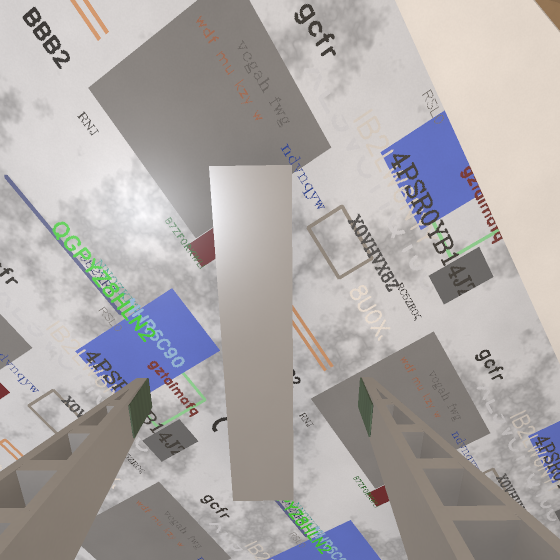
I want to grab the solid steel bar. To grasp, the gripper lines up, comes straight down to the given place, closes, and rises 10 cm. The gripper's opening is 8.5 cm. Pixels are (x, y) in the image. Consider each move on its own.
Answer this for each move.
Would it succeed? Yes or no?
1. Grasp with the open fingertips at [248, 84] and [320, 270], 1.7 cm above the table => No
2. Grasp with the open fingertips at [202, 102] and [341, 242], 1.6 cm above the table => No
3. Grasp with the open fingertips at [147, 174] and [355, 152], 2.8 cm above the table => No
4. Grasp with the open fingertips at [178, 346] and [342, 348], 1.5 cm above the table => Yes
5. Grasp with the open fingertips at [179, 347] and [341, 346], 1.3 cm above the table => Yes
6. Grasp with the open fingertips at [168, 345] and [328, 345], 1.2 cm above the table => Yes
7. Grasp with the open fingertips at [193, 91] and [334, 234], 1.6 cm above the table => No
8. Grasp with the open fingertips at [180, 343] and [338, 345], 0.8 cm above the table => Yes
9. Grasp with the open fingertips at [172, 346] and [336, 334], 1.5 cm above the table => Yes
